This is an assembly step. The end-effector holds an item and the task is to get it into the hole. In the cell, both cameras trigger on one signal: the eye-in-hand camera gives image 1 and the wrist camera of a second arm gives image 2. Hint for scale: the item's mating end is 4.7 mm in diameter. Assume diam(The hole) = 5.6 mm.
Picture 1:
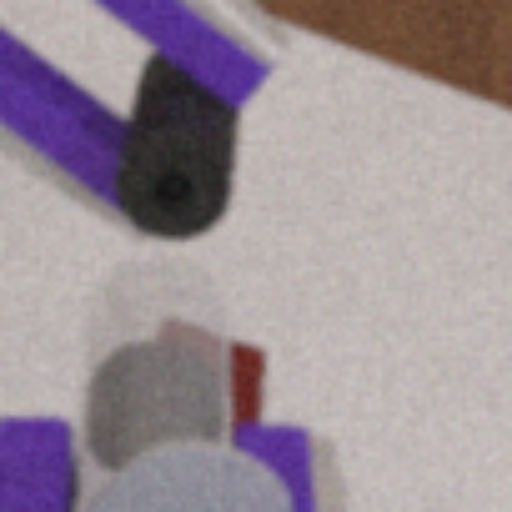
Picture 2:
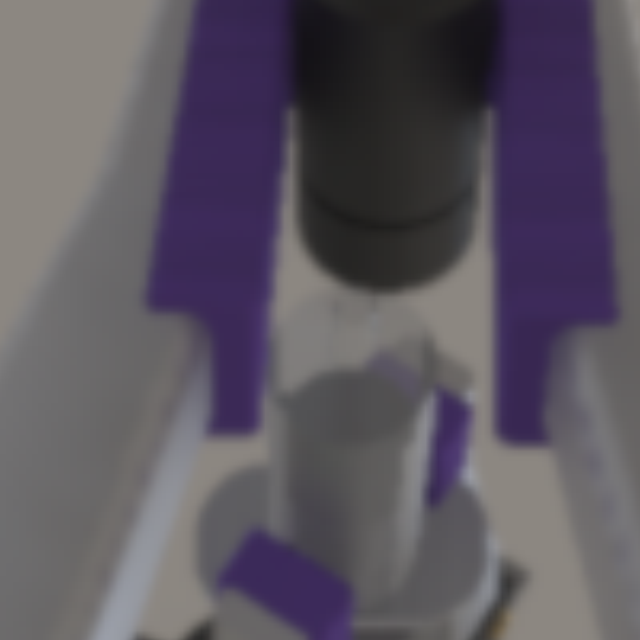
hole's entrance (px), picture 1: [172, 188]
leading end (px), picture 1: [159, 265]
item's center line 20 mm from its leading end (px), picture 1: [156, 354]
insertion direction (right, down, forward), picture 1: [0.03, -0.49, 0.87]
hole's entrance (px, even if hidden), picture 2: [386, 217]
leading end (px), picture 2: [355, 306]
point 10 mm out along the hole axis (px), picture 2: [384, 280]
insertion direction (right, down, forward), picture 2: [0.06, -0.70, -0.71]
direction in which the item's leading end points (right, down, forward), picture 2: [0.08, -0.63, -0.77]
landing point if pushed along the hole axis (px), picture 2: [357, 205]
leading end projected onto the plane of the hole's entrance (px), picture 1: [169, 208]

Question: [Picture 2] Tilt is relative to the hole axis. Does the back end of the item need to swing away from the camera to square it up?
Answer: No

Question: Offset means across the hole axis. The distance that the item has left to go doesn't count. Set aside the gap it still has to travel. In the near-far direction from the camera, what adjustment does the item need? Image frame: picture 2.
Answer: Move it nearer the camera.

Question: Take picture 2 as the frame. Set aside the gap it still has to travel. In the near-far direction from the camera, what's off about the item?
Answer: It's too far from the camera.
